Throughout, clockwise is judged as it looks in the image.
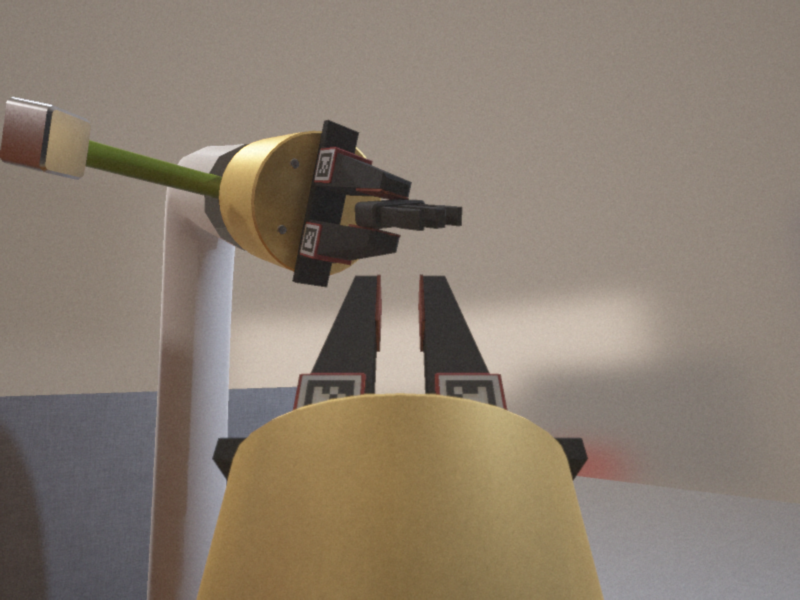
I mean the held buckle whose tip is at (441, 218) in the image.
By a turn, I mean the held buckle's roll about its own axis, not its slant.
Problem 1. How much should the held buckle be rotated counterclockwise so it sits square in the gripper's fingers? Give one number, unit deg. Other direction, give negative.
-17.3

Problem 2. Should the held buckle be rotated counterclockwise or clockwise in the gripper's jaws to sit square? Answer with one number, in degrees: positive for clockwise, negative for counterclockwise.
17.3
